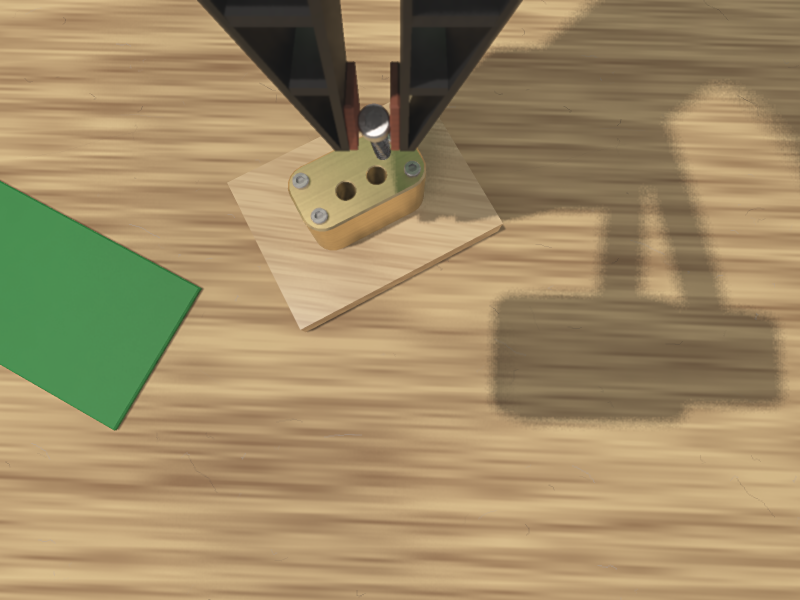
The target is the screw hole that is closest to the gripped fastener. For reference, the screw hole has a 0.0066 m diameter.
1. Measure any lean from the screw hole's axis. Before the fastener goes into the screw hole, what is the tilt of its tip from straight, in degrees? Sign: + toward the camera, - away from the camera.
-15.2°

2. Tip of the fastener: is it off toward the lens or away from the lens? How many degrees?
Away from the lens, 15.2°

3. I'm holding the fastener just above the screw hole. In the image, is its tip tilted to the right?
Yes

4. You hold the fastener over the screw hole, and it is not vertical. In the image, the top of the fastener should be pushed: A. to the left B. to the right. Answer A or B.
B

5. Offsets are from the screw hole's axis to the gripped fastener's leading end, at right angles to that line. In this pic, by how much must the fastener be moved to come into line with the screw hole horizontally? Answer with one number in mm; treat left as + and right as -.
+2.9 mm

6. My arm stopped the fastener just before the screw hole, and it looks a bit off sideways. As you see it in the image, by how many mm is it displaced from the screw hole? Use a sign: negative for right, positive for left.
-2.9 mm
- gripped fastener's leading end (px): [382, 152]
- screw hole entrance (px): [376, 175]
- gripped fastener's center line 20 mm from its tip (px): [377, 135]
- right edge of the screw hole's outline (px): [386, 173]
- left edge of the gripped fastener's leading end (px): [374, 153]
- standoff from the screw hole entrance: 16.6 mm
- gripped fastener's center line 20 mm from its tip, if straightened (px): [379, 114]
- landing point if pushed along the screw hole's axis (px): [385, 176]
